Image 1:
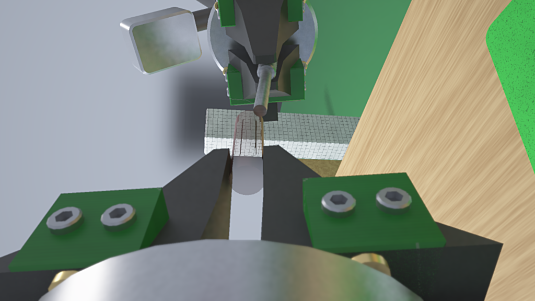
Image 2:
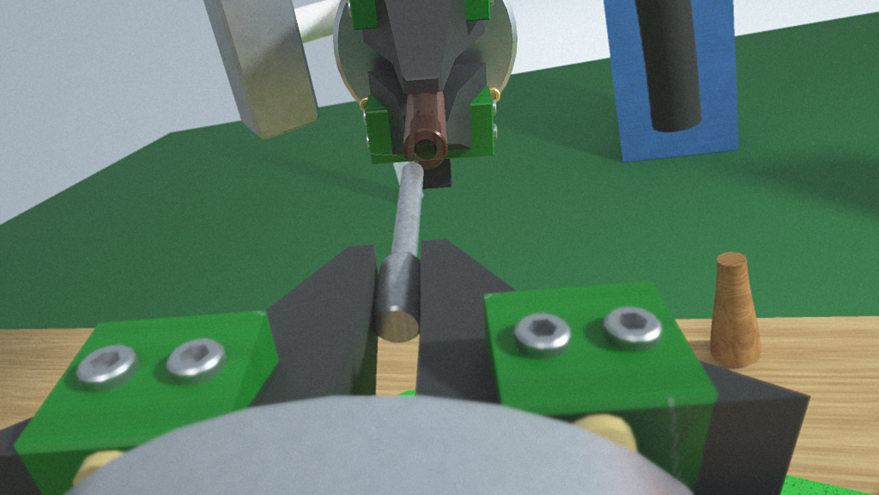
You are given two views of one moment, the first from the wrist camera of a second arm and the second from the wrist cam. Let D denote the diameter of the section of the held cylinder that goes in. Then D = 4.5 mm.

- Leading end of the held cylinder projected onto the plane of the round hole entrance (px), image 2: x=413, y=167
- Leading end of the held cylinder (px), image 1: x=260, y=110
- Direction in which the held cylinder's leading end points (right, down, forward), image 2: [0.02, -0.60, 0.80]
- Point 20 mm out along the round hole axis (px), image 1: x=250, y=98

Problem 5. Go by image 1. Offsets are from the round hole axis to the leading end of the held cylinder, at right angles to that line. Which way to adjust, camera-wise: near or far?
Far.

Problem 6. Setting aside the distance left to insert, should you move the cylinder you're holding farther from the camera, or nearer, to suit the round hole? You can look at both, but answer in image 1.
Farther
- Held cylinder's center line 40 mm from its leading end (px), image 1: x=267, y=65

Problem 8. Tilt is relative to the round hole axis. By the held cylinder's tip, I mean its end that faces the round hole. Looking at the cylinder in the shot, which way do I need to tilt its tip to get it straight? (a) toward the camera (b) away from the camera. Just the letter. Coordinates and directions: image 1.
a

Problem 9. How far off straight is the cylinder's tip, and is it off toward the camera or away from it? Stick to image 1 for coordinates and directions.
3°, away from the camera

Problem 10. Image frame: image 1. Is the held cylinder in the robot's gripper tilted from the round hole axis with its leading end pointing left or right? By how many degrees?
Left, 5°

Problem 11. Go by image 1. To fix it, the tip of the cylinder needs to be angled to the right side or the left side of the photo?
It needs to be angled to the right side.
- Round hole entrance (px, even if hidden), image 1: x=249, y=122
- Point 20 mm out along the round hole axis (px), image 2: x=425, y=193
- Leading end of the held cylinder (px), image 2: x=412, y=171
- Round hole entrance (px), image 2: x=425, y=150
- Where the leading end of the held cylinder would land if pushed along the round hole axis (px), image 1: x=260, y=113
